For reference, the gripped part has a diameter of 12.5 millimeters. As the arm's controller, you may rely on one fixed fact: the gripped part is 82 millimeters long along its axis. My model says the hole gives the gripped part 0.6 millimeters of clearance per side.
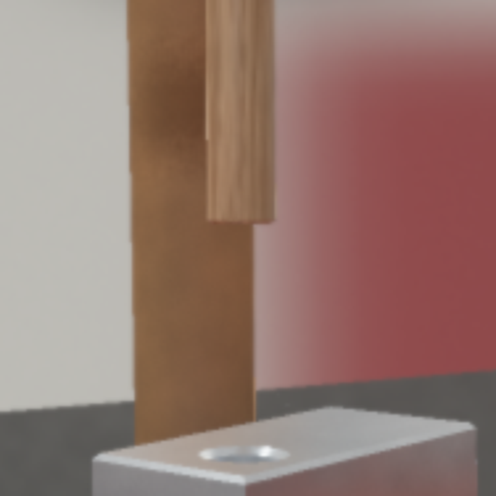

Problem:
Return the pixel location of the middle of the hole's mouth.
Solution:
(244, 454)
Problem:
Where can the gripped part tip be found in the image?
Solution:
(241, 223)
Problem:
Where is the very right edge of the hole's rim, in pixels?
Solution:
(282, 454)
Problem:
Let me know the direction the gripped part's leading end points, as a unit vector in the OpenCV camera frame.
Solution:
[0.02, 1.00, 0.07]
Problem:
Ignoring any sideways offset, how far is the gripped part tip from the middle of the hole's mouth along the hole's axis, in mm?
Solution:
42 mm
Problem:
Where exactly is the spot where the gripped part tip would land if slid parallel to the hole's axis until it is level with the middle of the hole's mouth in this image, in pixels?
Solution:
(244, 454)
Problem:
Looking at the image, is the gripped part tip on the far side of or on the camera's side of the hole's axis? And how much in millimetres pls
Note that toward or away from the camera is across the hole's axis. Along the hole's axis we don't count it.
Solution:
Unclear from this view: somewhere between 10 mm to the camera's side and 2 mm to the far side. I'd look again from closer, or from another side.
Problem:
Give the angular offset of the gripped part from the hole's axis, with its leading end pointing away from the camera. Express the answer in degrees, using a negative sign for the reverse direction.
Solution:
0.0
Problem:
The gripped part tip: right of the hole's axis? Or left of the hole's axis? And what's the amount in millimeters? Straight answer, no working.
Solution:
0 mm
